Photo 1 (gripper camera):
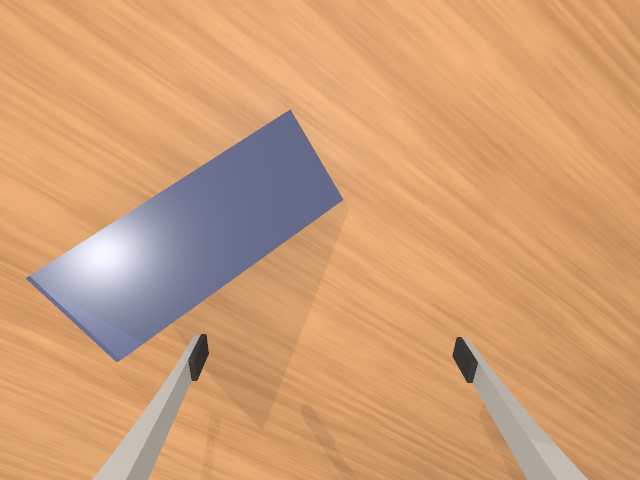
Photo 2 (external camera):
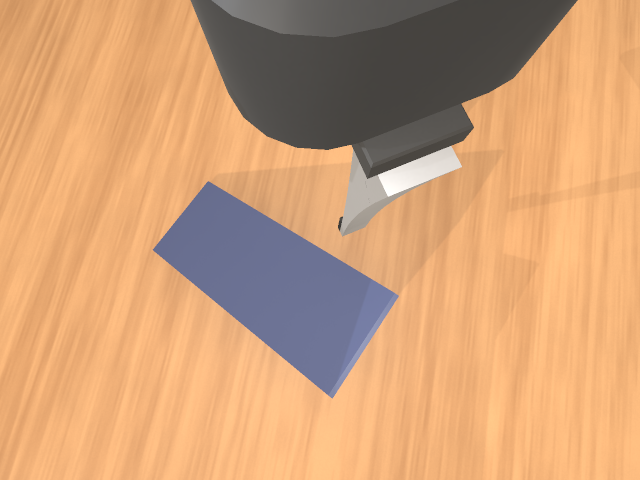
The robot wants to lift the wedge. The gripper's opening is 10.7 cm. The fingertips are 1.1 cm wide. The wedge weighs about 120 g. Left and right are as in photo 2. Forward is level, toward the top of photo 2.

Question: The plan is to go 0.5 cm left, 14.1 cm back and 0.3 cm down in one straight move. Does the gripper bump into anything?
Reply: Yes.
